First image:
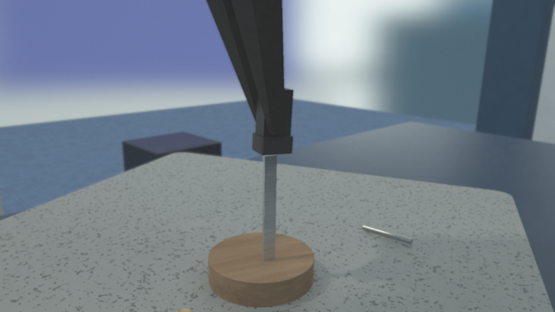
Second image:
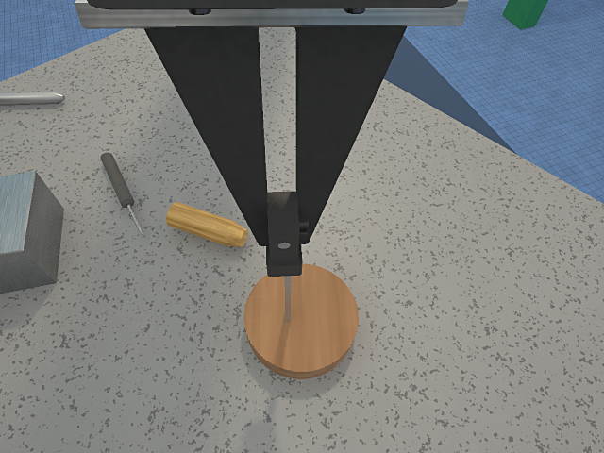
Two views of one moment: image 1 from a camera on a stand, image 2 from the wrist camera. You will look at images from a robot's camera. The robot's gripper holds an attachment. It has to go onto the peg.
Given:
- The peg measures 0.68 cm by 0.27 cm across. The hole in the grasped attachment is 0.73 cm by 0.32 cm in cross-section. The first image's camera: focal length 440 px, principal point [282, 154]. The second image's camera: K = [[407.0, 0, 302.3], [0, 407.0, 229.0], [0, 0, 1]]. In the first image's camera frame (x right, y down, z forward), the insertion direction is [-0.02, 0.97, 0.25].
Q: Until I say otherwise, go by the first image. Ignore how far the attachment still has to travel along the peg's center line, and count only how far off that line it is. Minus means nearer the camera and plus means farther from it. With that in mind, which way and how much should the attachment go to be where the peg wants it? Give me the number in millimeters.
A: +1.3 mm

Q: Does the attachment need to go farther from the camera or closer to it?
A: Farther from the camera, by 1.3 mm.

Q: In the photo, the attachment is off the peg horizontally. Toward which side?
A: The right side

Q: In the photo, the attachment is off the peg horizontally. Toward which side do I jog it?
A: The left side

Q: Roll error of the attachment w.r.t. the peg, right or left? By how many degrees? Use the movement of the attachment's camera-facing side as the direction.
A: right, 2°
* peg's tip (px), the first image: [269, 155]
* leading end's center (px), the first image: [271, 151]
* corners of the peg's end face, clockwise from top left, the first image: [262, 155], [274, 154], [276, 155], [264, 156]
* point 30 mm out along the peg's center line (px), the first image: [270, 97]
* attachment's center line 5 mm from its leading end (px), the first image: [272, 142]
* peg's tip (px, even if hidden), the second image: [287, 258]
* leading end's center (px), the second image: [283, 256]
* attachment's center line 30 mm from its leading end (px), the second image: [282, 214]
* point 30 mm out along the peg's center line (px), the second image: [287, 213]
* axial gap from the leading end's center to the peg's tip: 2.3 mm
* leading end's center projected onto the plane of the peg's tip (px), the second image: [283, 259]
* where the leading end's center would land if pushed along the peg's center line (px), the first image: [271, 155]

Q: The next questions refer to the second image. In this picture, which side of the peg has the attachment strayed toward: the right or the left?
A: It has strayed toward the left.

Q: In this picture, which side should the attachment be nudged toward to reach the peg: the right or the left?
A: It should be nudged toward the right.
